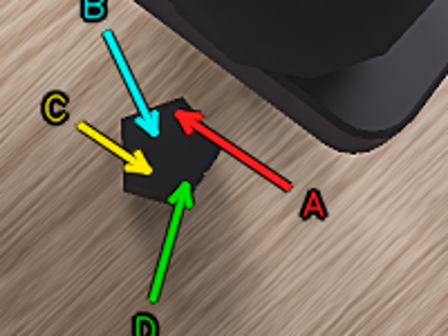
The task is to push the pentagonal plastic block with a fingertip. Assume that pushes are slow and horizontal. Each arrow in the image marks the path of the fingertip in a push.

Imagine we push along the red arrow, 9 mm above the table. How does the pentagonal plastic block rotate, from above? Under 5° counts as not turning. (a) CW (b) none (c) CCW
c
